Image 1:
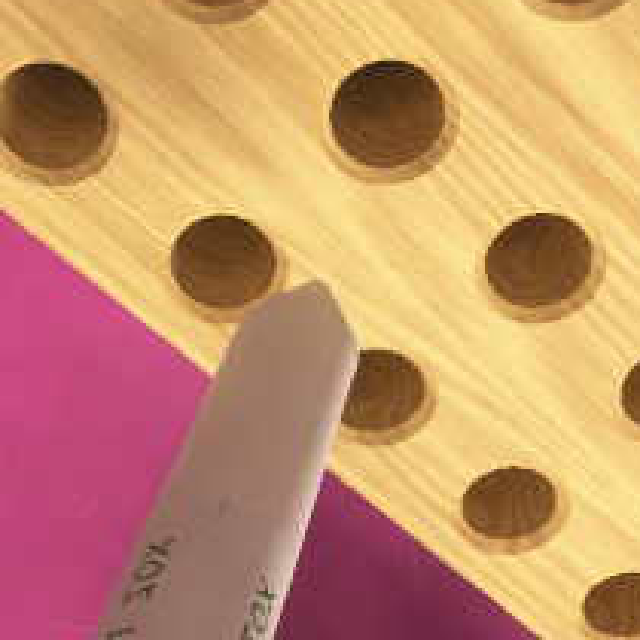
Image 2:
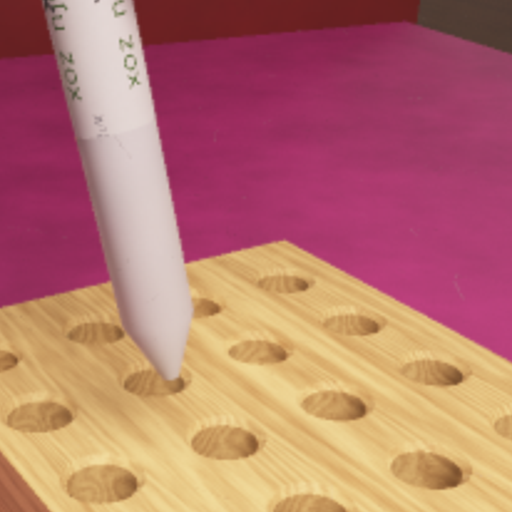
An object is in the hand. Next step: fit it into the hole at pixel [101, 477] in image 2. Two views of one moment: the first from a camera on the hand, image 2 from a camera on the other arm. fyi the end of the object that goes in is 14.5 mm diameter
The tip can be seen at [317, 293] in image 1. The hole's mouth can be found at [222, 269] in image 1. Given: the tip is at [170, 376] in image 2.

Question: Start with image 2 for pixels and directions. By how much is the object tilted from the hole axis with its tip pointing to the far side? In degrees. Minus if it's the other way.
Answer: -4
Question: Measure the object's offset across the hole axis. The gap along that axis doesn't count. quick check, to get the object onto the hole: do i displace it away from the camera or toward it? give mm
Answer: toward the camera, 5.0 mm
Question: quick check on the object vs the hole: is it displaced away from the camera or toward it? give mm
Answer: away from the camera, 5.0 mm
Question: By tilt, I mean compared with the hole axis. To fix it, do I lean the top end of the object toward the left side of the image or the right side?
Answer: Right side
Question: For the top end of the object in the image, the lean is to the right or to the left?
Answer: left
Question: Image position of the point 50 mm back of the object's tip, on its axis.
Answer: [114, 123]
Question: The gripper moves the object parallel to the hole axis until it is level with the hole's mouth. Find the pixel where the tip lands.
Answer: [169, 463]
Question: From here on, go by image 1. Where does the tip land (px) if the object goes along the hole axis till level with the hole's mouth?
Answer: [313, 212]
